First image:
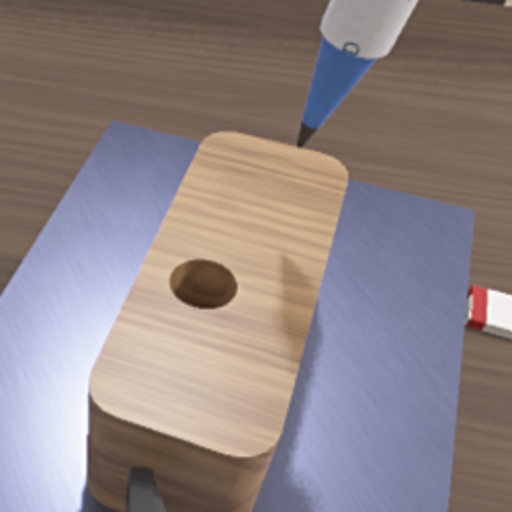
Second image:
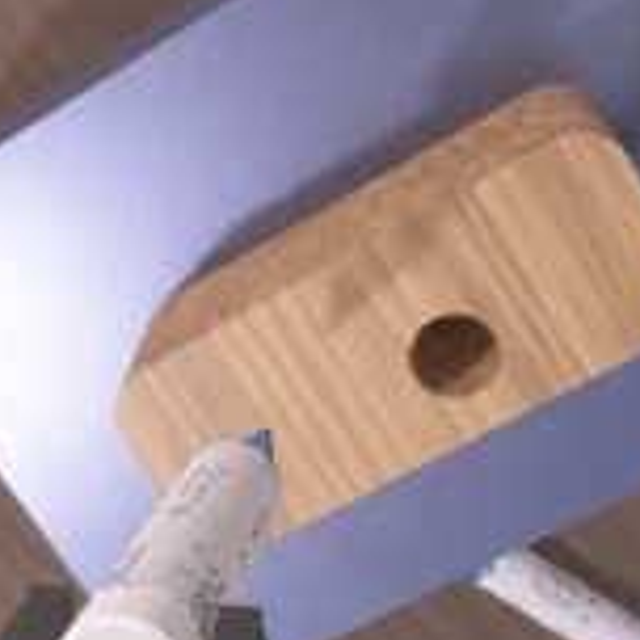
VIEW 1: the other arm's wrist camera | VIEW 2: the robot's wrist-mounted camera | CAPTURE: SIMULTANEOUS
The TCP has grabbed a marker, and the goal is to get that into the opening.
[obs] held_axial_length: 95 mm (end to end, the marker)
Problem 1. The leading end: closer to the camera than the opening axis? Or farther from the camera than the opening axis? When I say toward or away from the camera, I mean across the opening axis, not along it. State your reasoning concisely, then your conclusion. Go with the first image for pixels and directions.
The first image: leading end at (299, 146), opening at (203, 283)
The second image: leading end at (267, 433), opening at (454, 356)
Let g be the gap along the axis, d the offset away from the first image's camera, and s the offset to the right in the first image
s ≈ 14.7 mm
In the first image it looks 36.5 mm out along the axis: 0.69 g + 0.73 d - 0.04 s = 36.5
In the second image it looks -32.8 mm across the axis (right is positive): -0.88 d - 0.48 s = -32.8
Solving: g = 22.8 mm, d = 29.3 mm
=> Farther

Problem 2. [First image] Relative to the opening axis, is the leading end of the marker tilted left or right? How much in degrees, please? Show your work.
Leading end at (299, 146)
30 mm back along its center line: (354, 37)
If it were straight, that would be at (330, 31)
The difference has a component of 24.6 px right
At about 4.89 px/mm, that's 24.6 / 4.89 = 5.0 mm
Its tail end leans asin(5.0 / 30) = 10° that way, so its leading end points left
=> 10° left
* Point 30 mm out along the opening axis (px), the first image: (221, 188)
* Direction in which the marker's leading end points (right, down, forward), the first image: [-0.18, 0.60, 0.78]
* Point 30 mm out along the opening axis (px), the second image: (462, 425)
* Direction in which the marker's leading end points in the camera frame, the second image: [0.20, -0.19, 0.96]
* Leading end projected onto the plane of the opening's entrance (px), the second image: (276, 380)
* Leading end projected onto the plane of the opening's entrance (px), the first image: (279, 217)

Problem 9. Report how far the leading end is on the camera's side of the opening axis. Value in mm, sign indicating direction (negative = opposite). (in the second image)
-6.3
